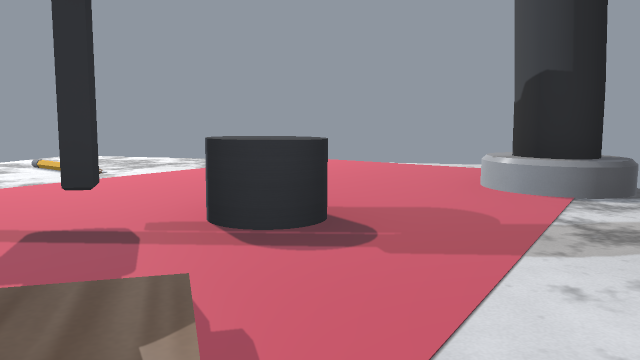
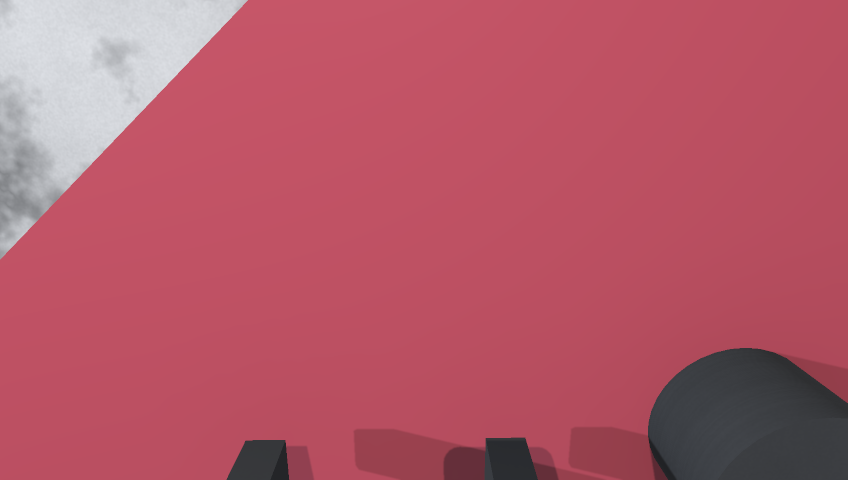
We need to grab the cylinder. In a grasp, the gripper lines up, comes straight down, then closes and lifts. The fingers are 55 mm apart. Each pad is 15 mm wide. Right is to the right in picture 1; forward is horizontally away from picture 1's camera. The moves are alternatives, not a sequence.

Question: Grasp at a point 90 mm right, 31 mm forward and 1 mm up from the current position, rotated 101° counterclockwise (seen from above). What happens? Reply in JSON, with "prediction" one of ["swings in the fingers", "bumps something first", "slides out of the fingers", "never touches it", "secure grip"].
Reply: {"prediction": "bumps something first"}

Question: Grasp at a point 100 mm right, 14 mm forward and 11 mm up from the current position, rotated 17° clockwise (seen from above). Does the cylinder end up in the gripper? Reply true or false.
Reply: true

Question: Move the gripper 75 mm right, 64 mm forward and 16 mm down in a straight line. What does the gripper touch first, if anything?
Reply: The cylinder
